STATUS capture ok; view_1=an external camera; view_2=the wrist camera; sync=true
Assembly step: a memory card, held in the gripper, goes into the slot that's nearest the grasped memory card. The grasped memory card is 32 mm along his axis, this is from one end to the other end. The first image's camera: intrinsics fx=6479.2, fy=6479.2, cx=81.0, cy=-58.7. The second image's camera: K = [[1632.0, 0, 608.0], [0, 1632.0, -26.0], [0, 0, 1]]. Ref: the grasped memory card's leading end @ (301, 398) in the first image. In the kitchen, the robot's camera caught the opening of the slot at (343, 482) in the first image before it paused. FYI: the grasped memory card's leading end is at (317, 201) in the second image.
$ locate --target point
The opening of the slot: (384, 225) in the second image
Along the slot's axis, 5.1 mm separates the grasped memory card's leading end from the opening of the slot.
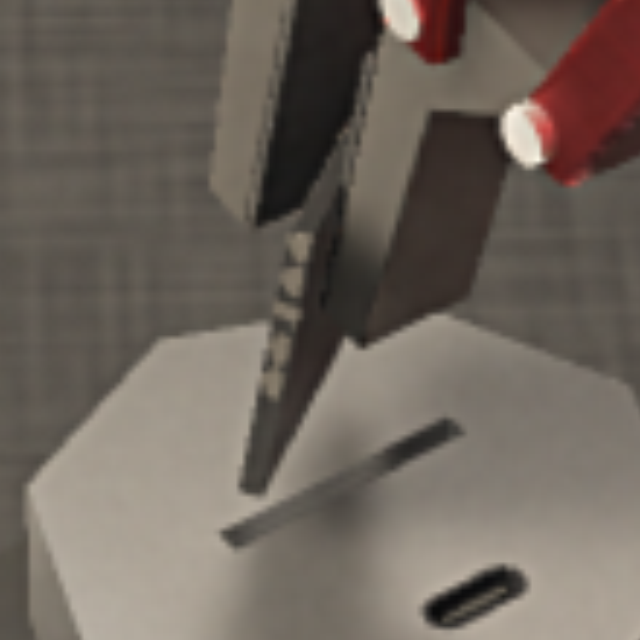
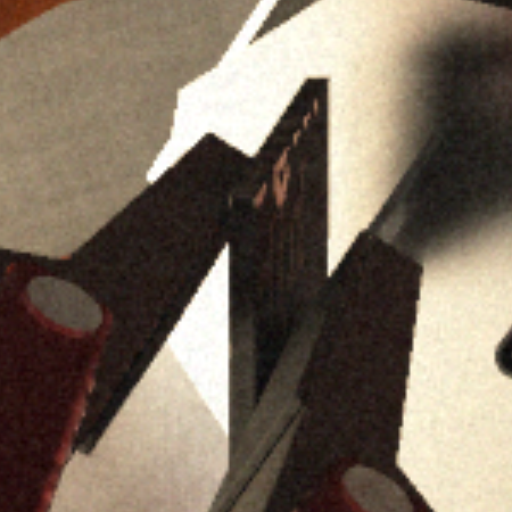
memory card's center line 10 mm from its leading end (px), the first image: (317, 319)
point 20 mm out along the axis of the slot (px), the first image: (347, 299)
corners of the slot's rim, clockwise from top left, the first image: (216, 533), (447, 416), (467, 432), (235, 550)
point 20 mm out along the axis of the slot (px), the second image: (315, 290)
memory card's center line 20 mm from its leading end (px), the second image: (274, 286)
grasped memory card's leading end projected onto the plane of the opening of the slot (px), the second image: (335, 187)
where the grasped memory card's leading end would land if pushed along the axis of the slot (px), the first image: (300, 443)
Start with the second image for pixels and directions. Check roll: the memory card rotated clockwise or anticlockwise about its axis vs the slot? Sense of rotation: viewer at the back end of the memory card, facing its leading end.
anticlockwise
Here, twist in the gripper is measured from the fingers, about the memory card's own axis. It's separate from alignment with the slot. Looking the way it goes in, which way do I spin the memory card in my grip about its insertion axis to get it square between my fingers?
Clockwise
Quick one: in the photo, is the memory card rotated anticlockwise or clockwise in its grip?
It's rotated anticlockwise in its grip.
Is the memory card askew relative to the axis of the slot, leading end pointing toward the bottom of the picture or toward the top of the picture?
up
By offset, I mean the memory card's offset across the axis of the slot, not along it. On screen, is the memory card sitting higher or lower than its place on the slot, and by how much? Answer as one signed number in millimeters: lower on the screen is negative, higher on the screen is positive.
+3.5 mm
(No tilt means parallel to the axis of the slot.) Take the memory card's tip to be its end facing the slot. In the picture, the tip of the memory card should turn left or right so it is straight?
right
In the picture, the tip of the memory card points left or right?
left
